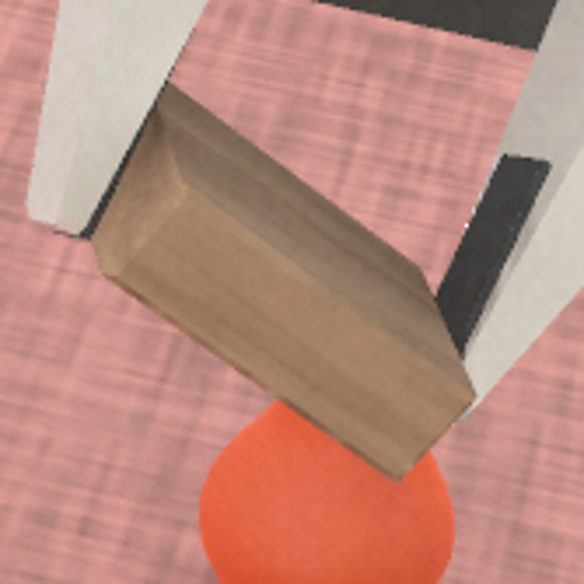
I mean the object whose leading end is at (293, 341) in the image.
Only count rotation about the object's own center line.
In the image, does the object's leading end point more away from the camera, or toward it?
Toward

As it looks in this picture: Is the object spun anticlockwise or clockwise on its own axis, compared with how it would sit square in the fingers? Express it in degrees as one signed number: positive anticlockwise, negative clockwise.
-8.1

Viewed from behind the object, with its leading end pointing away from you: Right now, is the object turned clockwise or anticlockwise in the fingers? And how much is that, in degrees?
8.1° anticlockwise
